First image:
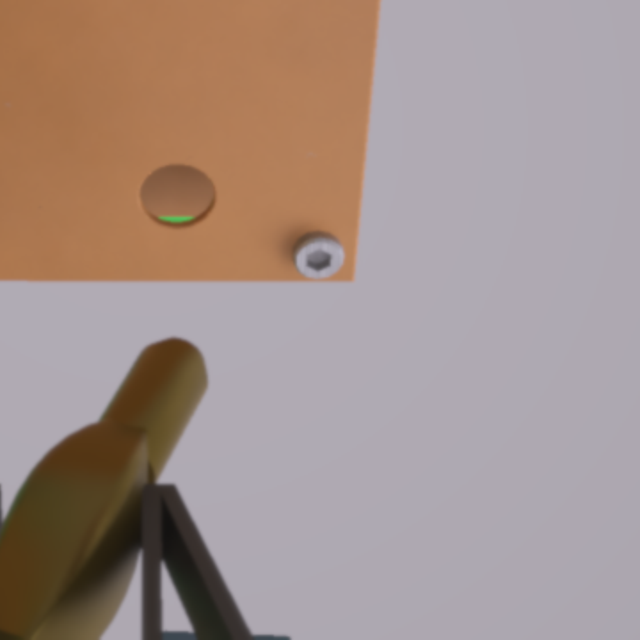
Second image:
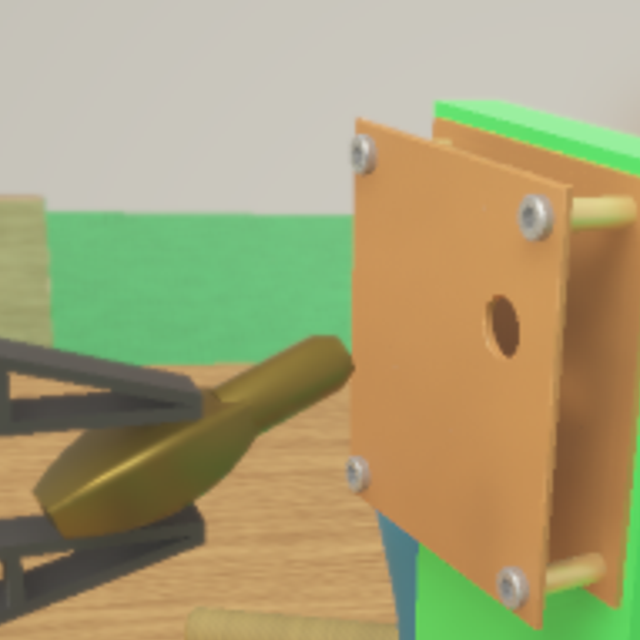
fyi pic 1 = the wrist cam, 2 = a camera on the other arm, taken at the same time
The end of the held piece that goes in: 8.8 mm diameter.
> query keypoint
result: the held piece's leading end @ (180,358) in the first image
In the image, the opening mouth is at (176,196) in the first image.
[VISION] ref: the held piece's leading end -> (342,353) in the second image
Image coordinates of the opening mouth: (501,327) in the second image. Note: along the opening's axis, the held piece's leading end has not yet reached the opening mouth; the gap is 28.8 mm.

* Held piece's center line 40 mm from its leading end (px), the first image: (30,618)
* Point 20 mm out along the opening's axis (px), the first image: (179,289)
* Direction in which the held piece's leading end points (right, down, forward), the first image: [0.38, -0.49, 0.79]
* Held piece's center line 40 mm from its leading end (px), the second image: (83,495)
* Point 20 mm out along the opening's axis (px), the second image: (386,341)
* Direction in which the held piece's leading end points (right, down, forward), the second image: [0.77, -0.49, 0.42]
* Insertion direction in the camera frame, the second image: [0.80, -0.15, 0.58]
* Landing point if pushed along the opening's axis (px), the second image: (512,333)
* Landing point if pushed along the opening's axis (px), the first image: (176,216)
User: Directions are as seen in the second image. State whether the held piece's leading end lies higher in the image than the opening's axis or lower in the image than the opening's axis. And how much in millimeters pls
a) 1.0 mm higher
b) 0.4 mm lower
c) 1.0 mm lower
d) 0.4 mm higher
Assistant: c
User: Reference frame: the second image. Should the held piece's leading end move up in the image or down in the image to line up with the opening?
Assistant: Up
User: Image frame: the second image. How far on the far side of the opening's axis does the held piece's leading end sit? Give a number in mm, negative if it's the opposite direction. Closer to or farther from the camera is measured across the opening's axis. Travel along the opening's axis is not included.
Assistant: -3.0
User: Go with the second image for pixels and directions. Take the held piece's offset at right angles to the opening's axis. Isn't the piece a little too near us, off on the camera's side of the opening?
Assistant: Yes
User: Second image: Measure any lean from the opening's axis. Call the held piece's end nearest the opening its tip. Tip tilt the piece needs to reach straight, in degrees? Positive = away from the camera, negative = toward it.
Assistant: +7°
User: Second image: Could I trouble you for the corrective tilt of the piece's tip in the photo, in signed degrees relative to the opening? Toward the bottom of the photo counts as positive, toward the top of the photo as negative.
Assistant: +21°
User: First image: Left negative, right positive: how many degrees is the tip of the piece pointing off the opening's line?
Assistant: 22°
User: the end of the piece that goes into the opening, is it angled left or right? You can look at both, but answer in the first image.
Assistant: right
